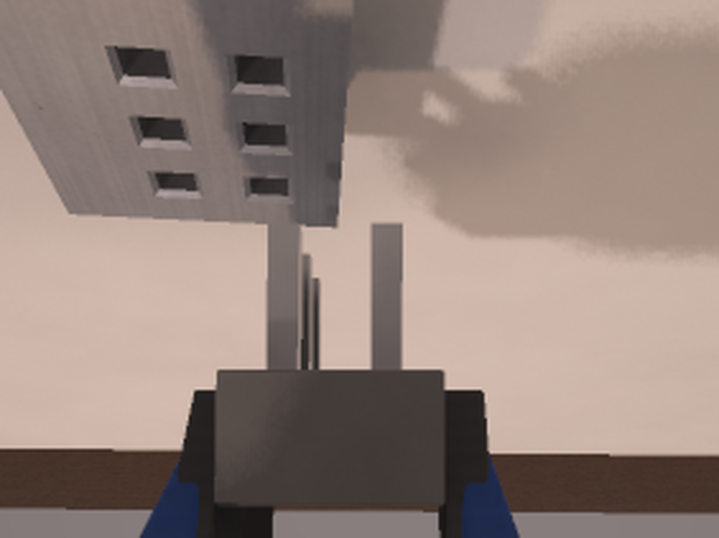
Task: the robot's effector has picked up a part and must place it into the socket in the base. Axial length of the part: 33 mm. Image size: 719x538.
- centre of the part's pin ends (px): [343, 257]
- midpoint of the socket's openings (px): [213, 136]
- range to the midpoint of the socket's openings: 11.4 cm
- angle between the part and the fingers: 36.7°
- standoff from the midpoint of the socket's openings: 8.7 mm
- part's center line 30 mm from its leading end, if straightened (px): [339, 481]
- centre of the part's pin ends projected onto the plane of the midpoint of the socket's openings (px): [344, 196]
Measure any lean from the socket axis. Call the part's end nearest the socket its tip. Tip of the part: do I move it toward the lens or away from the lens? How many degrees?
Away from the lens, 8.9°
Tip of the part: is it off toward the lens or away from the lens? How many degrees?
Toward the lens, 8.9°
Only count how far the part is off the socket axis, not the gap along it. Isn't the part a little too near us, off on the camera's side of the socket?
No
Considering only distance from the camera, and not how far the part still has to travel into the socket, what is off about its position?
It is too far from the camera
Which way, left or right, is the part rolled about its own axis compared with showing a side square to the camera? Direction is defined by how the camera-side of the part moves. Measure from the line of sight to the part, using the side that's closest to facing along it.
left
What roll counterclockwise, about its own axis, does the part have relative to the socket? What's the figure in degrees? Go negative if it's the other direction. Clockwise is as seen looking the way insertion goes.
6.2
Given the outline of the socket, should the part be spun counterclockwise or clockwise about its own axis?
clockwise
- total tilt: 9.0°
